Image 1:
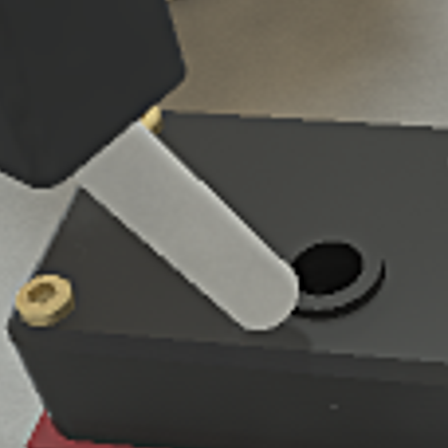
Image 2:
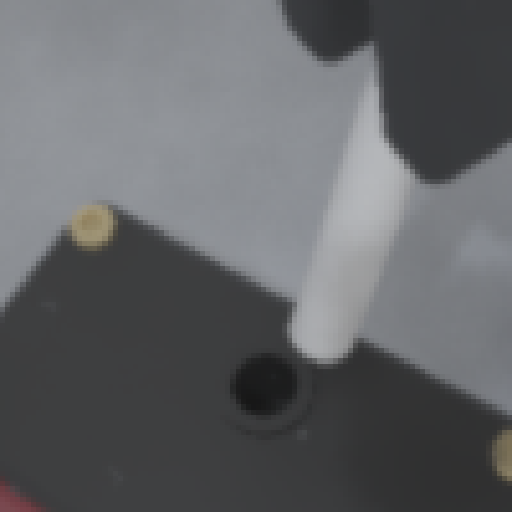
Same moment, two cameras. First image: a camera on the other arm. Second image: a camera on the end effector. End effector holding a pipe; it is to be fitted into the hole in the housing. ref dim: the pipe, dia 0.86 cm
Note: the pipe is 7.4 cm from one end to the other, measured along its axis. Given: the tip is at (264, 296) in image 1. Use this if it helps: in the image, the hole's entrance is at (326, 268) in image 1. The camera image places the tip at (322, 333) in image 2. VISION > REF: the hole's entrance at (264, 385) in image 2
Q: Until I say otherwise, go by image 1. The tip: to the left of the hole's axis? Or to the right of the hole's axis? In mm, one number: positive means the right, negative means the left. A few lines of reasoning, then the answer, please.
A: Tip at (264, 296), hole at (326, 268)
Gap along the axis ≈ 4.1 mm
Pushed straight in, it lands at (272, 320)
Its miss has a component of 66.6 px to the left
Scale that way ≈ 8.56 px/mm
Offset = 66.6 / 8.56 = 7.8 mm
Answer: -7.8
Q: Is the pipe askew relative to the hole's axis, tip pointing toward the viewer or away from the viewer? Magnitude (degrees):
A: away, 13°
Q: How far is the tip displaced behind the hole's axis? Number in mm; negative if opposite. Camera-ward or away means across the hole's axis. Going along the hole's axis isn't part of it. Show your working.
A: Image 1: tip at (264, 296), hole at (326, 268)
Image 2: tip at (322, 333), hole at (264, 385)
Let g be the gap along the axis, d the offset away from image 1's camera, and s the offset to the right in image 1
s ≈ -7.8 mm
In image 1 it looks -1.2 mm out along the axis: 0.72 g + 0.69 d + 0.02 s = -1.2
In image 2 it looks 3.6 mm out along the axis: 0.4 g - 0.84 d + 0.37 s = 3.6
Solving: g = 4.1 mm, d = -5.8 mm
Answer: -5.8
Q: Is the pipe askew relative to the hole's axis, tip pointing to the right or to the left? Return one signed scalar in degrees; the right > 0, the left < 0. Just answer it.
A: +17
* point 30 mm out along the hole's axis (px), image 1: (268, 72)
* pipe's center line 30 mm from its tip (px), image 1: (130, 172)
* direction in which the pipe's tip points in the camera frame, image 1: [0.30, 0.36, 0.88]
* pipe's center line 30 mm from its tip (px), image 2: (376, 179)
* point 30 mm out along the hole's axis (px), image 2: (225, 283)
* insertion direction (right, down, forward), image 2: [0.08, 0.58, 0.81]
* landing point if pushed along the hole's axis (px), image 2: (325, 345)
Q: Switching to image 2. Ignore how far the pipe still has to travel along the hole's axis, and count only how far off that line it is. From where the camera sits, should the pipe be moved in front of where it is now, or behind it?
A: in front
